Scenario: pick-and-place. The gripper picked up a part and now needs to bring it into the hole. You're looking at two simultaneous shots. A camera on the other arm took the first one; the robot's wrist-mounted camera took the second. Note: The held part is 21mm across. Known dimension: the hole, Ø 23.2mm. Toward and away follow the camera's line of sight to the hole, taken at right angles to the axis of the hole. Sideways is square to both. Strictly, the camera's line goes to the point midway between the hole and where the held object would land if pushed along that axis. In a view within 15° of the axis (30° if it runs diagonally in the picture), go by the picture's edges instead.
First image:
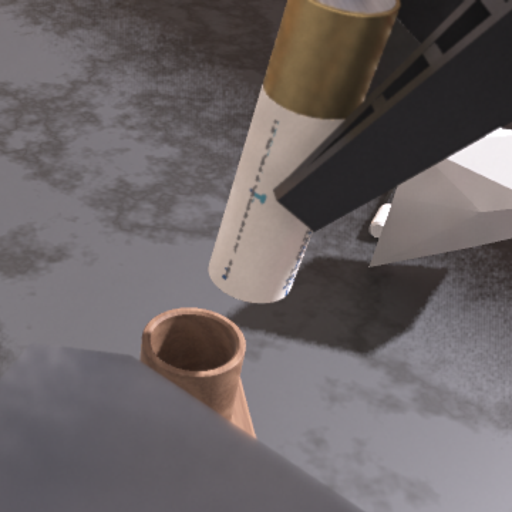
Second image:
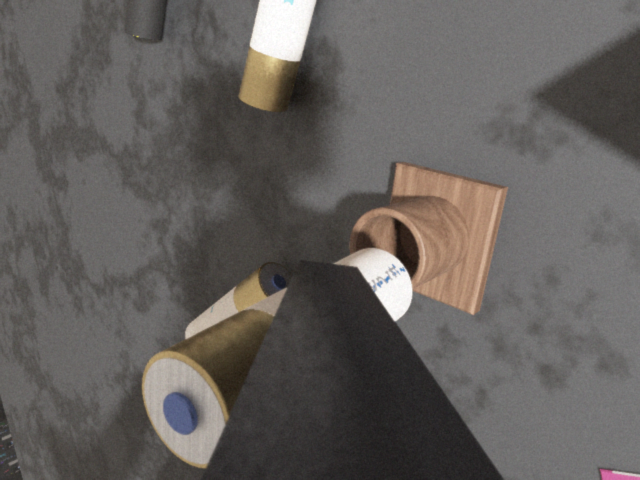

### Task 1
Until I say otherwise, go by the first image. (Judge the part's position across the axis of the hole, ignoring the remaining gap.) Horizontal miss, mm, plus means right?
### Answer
11.4 mm
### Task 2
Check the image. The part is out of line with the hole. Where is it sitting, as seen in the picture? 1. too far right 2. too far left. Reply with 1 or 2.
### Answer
1
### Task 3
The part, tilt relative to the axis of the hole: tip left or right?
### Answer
left
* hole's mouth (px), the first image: [193, 339]
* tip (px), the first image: [249, 277]
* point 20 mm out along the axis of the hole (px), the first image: [202, 280]
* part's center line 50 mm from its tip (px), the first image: [313, 88]
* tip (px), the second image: [376, 285]
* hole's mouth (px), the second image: [384, 252]
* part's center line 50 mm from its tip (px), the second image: [259, 361]
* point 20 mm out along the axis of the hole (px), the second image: [346, 267]
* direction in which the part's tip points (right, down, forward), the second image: [0.54, -0.23, 0.81]
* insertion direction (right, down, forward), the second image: [0.64, -0.19, 0.75]
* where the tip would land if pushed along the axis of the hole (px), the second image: [416, 267]
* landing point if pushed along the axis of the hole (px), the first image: [237, 341]
